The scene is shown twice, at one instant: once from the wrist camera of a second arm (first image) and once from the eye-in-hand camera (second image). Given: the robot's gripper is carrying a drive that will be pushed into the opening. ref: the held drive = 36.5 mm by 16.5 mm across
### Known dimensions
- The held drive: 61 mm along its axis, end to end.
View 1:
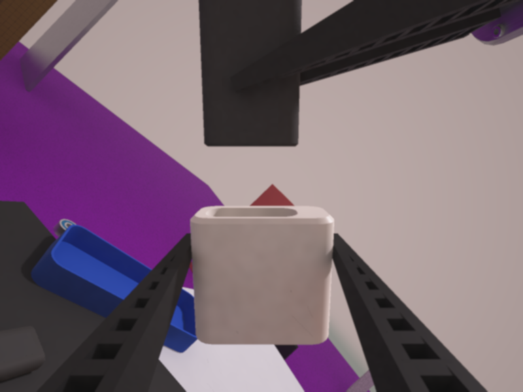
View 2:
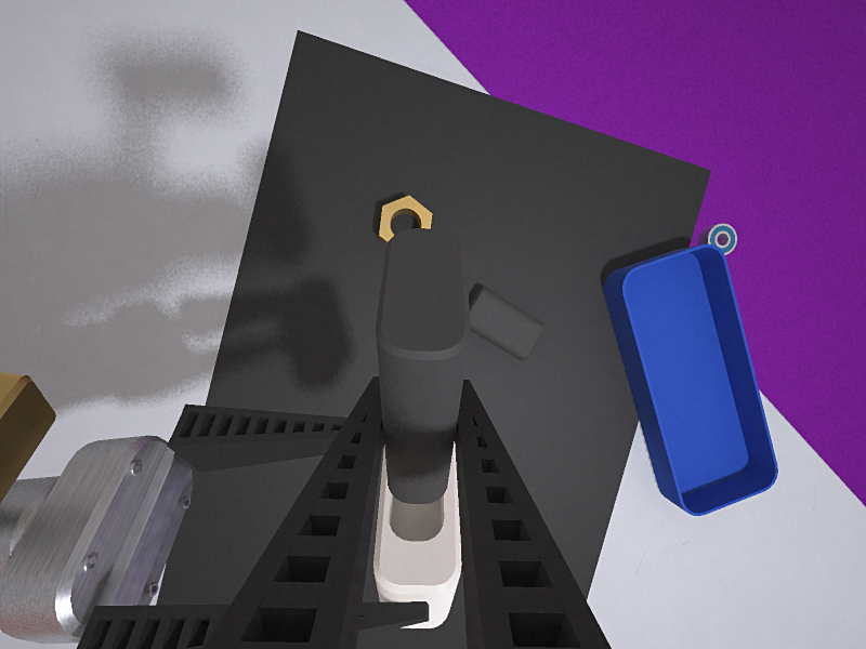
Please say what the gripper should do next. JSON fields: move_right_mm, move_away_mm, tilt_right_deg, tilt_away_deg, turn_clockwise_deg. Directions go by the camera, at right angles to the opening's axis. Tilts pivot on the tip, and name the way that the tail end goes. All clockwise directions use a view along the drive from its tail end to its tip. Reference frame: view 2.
{"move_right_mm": 0.0, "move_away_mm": 0.0, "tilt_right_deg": 0, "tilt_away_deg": 0, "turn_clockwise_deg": 0}
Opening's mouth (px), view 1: [252, 211]
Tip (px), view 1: [251, 146]
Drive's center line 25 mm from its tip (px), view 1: [251, 78]
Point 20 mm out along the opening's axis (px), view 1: [251, 163]
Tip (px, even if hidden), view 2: [419, 443]
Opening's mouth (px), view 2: [417, 482]
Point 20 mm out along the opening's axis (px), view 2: [418, 453]
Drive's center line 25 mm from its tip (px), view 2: [420, 393]
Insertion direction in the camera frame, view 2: [-0.04, 0.67, 0.74]
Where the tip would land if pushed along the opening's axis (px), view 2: [417, 482]
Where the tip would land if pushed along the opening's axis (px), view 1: [252, 211]
